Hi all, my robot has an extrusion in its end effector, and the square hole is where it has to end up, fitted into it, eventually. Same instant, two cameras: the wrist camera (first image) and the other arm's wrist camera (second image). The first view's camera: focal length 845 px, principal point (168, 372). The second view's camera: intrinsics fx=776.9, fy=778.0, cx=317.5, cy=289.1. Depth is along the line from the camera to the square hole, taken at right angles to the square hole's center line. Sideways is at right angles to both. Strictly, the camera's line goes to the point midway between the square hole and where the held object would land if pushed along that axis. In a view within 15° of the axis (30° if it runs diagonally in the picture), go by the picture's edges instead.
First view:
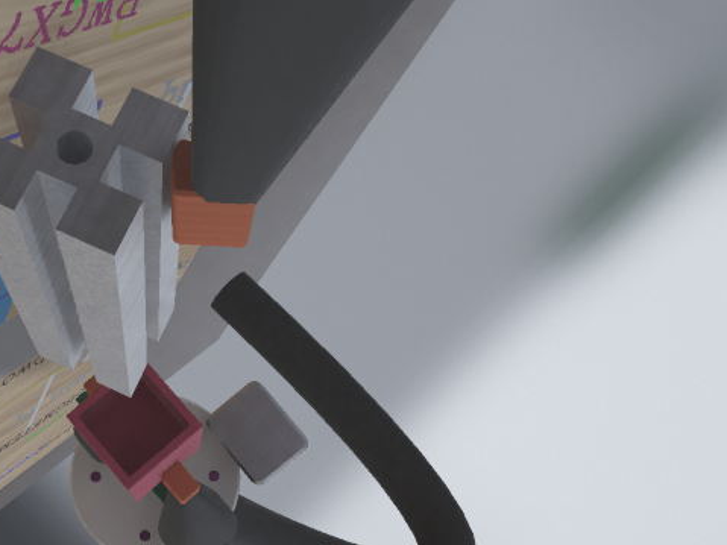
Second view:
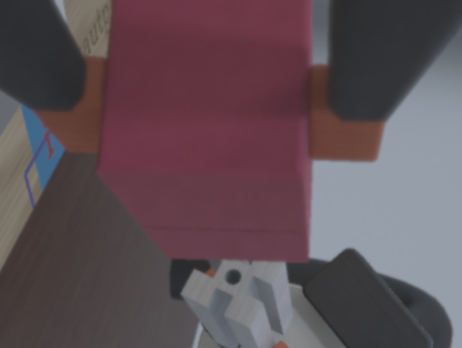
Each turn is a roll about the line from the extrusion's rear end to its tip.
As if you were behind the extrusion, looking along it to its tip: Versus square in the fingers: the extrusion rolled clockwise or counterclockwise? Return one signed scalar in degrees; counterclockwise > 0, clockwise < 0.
-22

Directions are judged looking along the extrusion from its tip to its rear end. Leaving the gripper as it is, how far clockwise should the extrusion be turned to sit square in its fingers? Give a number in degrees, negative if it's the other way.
+22
